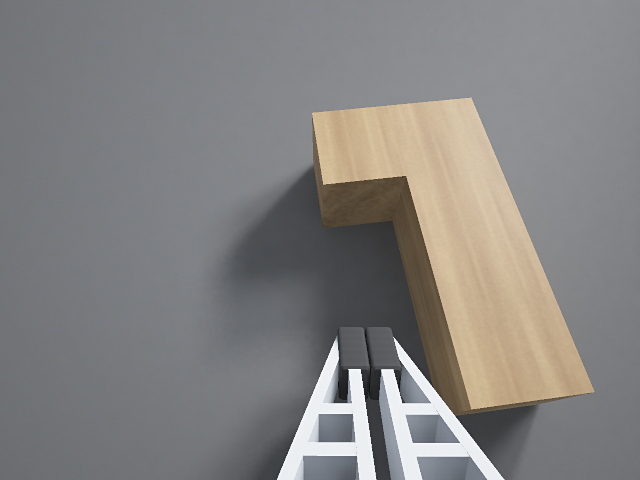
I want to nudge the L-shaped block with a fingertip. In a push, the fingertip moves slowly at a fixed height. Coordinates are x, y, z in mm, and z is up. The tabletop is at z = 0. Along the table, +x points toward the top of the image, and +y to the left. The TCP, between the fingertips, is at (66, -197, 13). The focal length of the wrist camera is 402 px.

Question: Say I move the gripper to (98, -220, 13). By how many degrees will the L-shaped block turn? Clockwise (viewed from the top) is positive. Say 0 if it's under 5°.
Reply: -23
